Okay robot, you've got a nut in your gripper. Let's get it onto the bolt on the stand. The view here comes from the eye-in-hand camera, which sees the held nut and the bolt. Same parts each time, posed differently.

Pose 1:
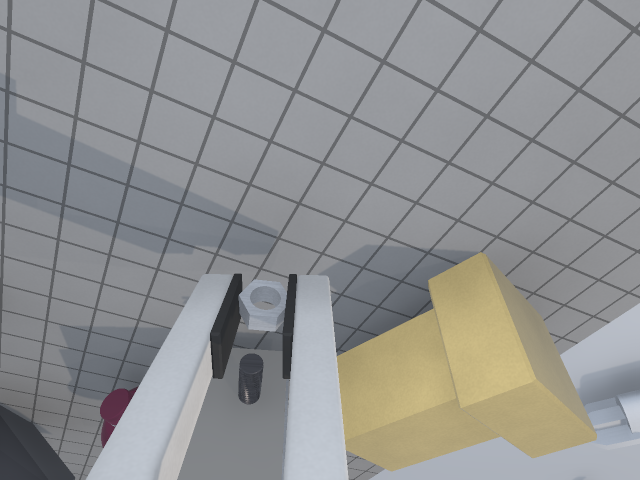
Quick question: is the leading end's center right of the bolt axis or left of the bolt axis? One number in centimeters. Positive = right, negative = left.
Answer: 0.2
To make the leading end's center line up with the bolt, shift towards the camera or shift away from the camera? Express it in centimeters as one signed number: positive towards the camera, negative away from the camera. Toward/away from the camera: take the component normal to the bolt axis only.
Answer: 0.0
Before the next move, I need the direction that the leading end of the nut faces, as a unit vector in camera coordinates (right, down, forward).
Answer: [-0.17, 0.73, 0.66]

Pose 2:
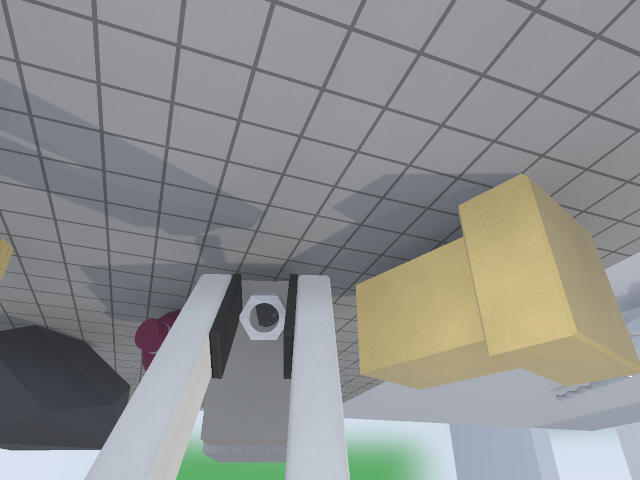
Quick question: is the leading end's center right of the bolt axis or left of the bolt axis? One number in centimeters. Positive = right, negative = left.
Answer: -0.1
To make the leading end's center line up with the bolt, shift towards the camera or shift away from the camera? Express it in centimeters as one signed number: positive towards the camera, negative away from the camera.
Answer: -0.4
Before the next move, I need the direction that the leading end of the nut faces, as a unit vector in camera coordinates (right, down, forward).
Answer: [-0.04, -0.05, 1.00]

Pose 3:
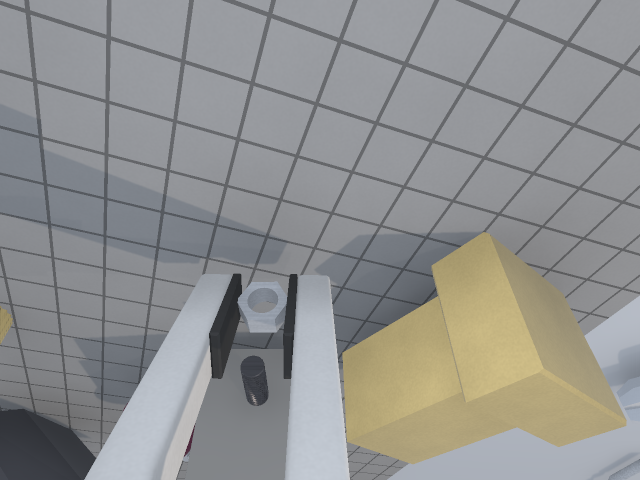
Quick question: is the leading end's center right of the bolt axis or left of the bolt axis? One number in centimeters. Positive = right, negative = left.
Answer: 0.6
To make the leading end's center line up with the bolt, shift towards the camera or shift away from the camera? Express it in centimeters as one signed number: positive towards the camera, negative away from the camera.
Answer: 0.2
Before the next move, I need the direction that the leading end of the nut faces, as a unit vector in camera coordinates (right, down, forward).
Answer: [0.00, 0.68, 0.73]

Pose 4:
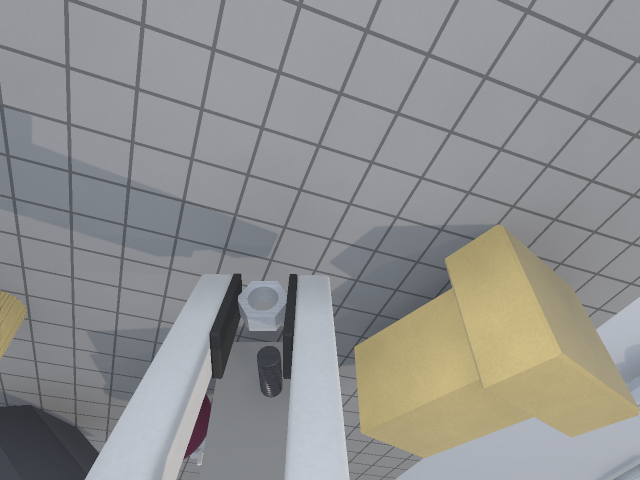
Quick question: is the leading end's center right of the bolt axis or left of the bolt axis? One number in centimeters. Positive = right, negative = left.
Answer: 0.0
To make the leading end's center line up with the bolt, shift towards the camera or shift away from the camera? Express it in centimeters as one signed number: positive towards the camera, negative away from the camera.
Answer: 0.0
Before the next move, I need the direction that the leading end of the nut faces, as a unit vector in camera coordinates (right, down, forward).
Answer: [-0.03, 0.73, 0.69]

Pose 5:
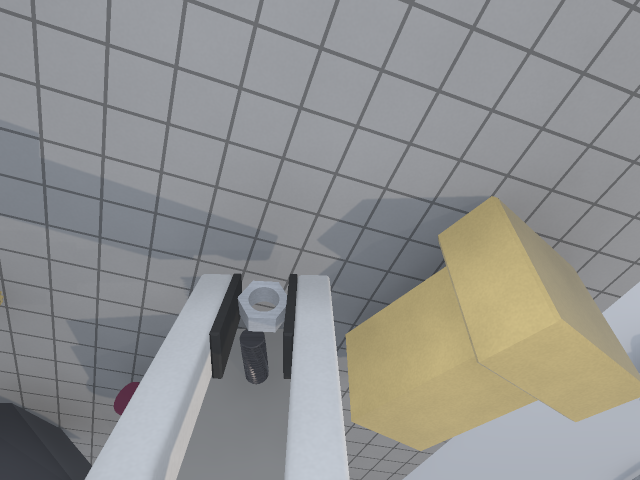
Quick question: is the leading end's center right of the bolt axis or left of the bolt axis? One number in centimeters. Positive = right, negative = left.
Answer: 0.4
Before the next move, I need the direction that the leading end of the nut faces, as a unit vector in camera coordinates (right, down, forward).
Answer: [-0.10, 0.71, 0.70]

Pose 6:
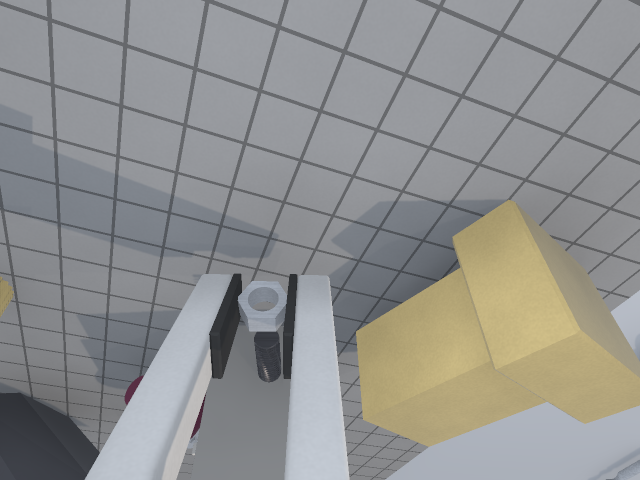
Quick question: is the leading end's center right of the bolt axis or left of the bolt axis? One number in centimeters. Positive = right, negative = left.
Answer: 0.0
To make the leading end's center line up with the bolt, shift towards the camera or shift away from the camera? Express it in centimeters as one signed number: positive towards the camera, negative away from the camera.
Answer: 0.0
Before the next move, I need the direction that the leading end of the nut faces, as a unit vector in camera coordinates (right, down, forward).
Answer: [-0.04, 0.71, 0.70]

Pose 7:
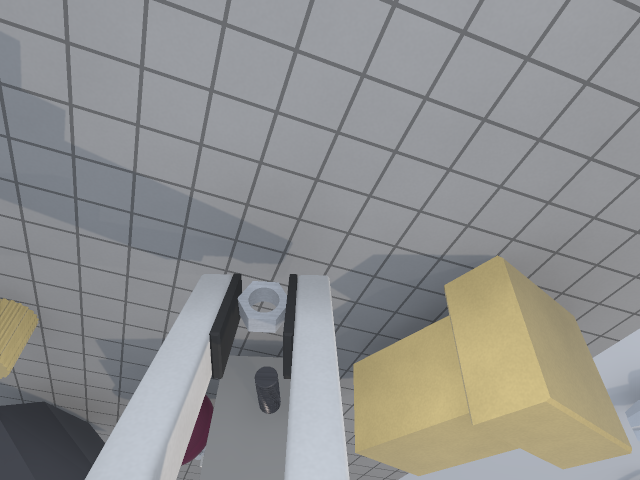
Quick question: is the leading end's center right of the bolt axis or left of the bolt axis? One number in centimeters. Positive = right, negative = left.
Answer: 0.2
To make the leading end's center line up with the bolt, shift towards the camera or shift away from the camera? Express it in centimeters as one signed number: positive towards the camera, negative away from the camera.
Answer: 0.4
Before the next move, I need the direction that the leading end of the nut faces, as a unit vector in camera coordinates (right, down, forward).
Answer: [-0.11, 0.69, 0.72]

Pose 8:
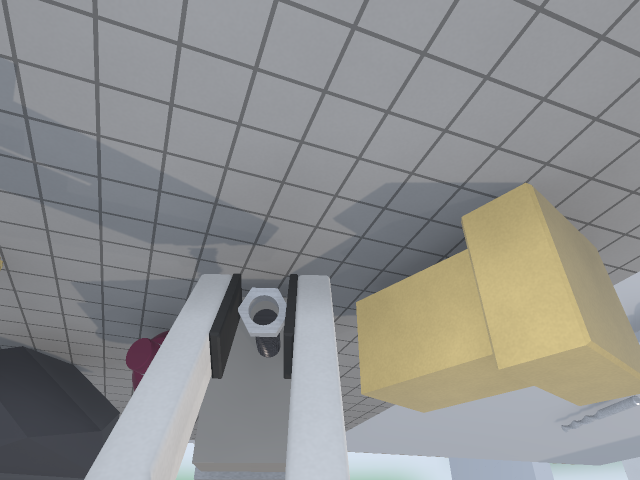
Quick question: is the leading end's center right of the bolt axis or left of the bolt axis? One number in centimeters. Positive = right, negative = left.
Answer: 0.0
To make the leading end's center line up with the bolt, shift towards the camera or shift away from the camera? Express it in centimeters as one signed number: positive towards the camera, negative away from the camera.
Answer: 0.0
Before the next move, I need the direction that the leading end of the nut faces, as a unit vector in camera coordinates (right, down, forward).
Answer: [-0.06, 0.37, 0.93]
